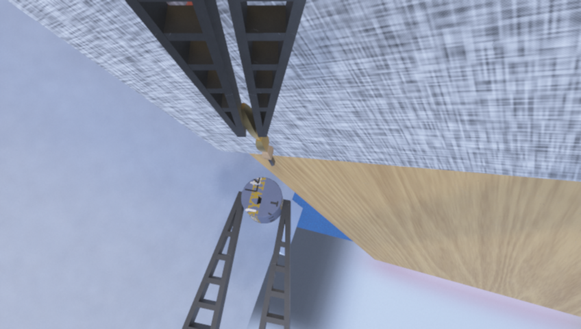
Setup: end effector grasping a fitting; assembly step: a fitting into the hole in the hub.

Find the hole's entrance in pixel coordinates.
(259, 200)
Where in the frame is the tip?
(273, 163)
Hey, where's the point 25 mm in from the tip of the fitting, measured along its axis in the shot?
(264, 146)
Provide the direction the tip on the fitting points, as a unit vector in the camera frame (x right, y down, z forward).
[0.15, 0.36, 0.92]
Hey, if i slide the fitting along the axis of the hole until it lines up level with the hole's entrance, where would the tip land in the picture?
(274, 165)
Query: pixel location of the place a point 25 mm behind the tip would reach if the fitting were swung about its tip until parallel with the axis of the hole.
(270, 147)
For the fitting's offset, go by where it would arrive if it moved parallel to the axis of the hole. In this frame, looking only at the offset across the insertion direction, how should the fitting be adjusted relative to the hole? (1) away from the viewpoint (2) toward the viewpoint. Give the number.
2
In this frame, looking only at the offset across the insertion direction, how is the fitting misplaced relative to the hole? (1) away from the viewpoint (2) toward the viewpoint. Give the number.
1
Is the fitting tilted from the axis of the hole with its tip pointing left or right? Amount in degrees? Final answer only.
6° right
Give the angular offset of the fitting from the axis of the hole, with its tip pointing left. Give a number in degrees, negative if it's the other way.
-6
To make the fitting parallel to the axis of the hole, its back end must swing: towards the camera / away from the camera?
Towards
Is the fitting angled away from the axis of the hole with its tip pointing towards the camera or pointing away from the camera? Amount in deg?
3° towards
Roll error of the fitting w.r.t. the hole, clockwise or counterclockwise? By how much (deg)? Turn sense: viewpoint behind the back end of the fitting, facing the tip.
Can't tell exactly from this view: probably between 23° clockwise and 11° counterclockwise. A closer look or another angle would help.
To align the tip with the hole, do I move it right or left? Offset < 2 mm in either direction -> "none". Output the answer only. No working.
Left
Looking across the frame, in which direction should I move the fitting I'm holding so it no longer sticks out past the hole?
To the left.
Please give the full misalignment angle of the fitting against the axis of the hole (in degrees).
7
